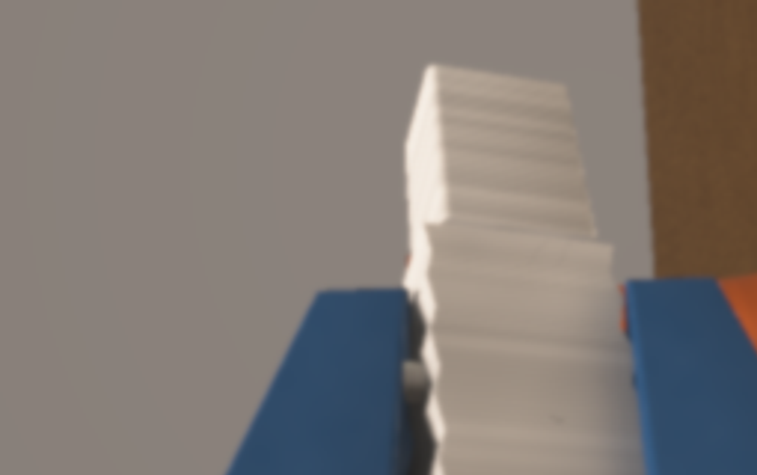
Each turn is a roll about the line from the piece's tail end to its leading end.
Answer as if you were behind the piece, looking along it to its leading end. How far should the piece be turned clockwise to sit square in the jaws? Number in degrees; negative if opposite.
-16
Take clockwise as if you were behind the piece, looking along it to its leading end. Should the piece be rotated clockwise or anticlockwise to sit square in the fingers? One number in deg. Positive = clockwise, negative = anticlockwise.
-16
